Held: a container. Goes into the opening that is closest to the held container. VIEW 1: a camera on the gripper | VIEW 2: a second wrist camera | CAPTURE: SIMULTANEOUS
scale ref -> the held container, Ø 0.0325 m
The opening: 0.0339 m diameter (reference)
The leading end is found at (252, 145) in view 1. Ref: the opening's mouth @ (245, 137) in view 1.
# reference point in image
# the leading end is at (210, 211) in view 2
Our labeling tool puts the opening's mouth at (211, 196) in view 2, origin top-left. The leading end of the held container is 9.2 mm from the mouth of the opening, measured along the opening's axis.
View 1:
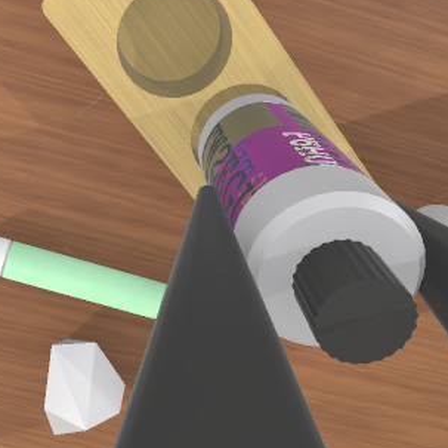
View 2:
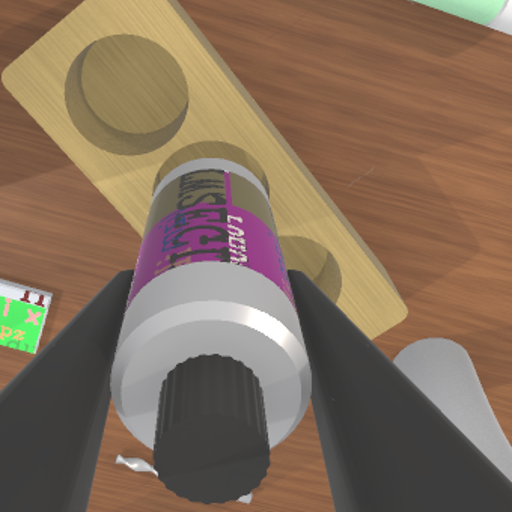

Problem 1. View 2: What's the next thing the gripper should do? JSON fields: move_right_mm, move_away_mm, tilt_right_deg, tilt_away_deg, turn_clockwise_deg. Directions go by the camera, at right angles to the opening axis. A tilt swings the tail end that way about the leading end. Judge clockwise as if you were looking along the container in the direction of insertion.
{"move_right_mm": 0.2, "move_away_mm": -0.4, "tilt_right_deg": 0, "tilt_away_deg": 0, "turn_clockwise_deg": 0}
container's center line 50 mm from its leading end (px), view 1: (304, 227)
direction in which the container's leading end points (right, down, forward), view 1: [0.00, -0.34, 0.94]
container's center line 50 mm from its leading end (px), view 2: (210, 322)
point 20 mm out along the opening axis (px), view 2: (211, 227)
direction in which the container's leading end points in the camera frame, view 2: [0.00, -0.32, 0.95]
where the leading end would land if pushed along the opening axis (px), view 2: (210, 197)
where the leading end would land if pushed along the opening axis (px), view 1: (246, 135)
